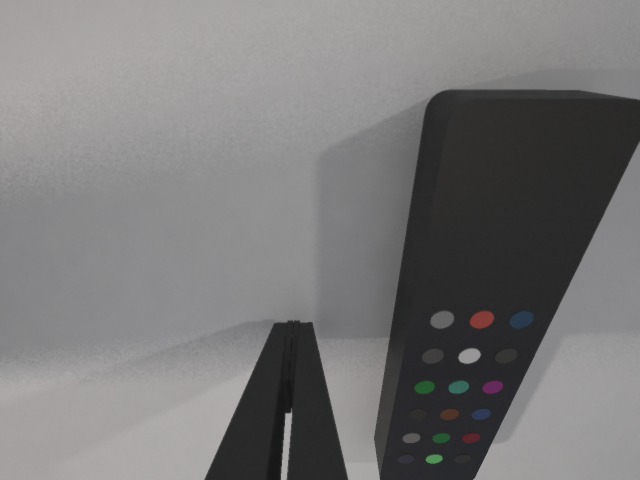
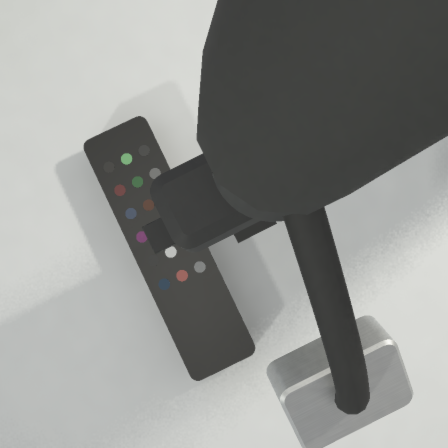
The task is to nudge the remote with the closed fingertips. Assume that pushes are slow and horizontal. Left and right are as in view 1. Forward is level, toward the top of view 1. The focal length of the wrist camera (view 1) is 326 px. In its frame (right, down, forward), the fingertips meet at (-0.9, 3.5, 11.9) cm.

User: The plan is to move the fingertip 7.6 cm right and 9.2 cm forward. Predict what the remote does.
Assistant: It slides, and turns clockwise by about 20° (seen from above).
